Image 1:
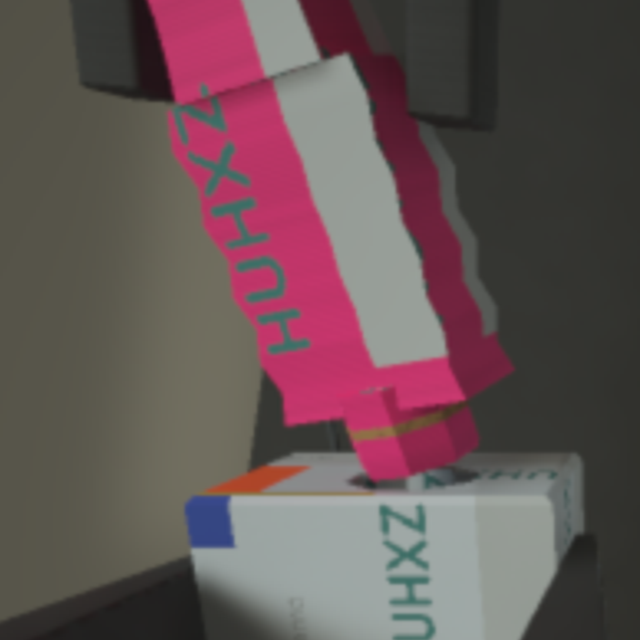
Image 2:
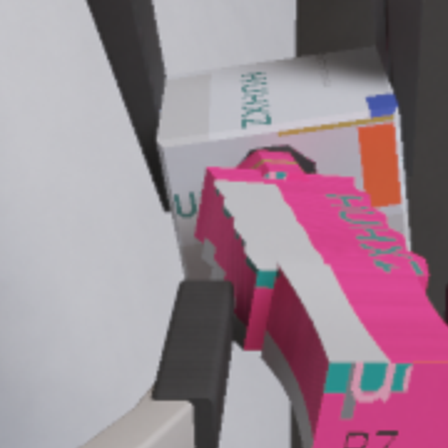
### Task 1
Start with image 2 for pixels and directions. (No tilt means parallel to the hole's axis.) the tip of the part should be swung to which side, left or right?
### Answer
right

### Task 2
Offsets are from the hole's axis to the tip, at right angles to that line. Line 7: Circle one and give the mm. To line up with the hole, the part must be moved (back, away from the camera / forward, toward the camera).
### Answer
Back, away from the camera, 1.3 mm

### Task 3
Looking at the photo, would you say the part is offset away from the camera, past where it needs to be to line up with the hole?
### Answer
No

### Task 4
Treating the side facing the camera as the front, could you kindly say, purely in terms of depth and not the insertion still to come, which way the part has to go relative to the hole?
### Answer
Toward the back

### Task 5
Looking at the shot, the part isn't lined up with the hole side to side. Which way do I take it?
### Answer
Right

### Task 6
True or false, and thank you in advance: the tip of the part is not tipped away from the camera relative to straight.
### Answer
False
